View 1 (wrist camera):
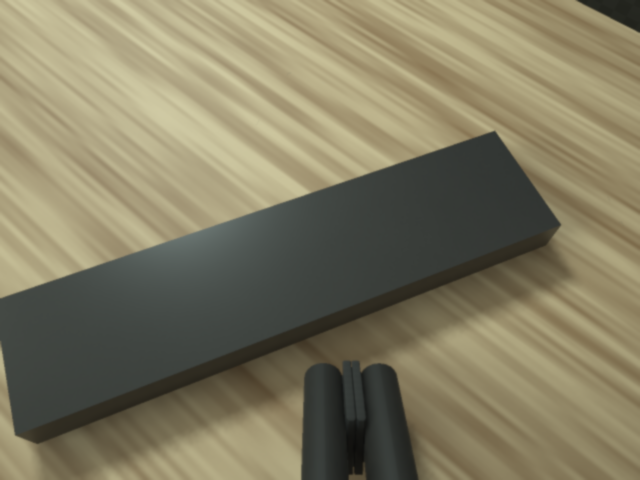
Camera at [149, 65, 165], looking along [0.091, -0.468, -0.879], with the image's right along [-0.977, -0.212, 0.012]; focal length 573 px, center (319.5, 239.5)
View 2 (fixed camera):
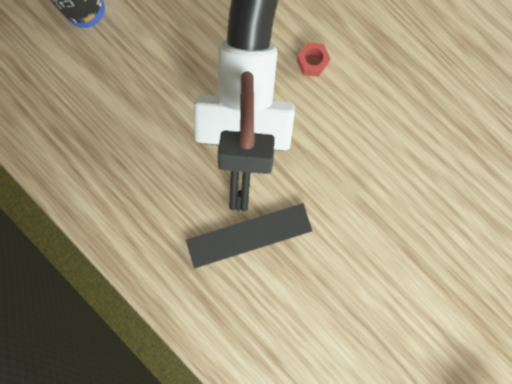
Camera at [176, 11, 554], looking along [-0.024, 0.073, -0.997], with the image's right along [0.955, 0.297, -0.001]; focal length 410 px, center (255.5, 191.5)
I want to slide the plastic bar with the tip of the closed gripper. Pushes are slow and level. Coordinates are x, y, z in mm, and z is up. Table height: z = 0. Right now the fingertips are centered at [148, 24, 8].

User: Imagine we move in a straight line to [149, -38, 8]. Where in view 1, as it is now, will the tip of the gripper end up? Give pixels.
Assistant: [380, 198]

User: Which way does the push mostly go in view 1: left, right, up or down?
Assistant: up

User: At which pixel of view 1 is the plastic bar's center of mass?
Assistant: [290, 270]

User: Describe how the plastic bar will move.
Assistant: It slides, and turns counterclockwise by about 25° (seen from above).

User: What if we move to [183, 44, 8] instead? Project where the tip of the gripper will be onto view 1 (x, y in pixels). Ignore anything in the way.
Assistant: [203, 433]
